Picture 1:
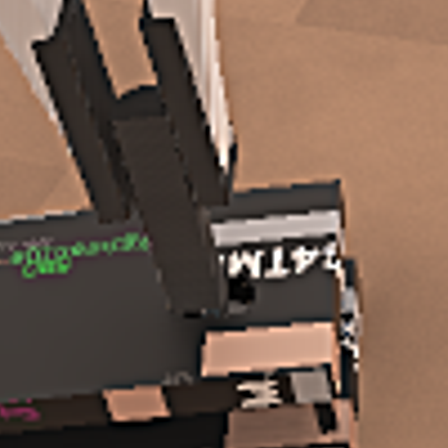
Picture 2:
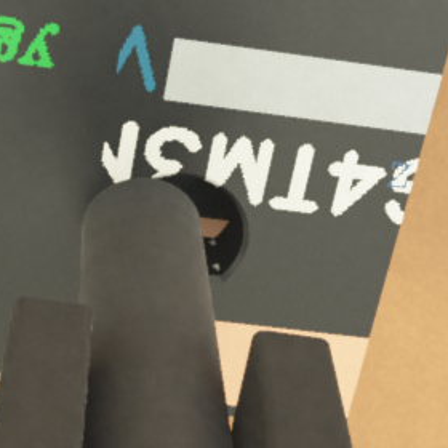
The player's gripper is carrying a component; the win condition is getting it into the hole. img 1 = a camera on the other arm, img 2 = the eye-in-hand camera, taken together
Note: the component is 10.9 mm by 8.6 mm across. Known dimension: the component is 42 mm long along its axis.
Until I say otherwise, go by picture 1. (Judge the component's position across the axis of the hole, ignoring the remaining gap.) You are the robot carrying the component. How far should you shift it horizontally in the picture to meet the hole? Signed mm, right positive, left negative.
+3 mm
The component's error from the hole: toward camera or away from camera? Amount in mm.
Away from camera, 1 mm.
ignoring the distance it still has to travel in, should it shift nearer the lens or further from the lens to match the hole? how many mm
nearer the lens, 1 mm
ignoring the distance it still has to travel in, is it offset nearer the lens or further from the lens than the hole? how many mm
further from the lens, 1 mm
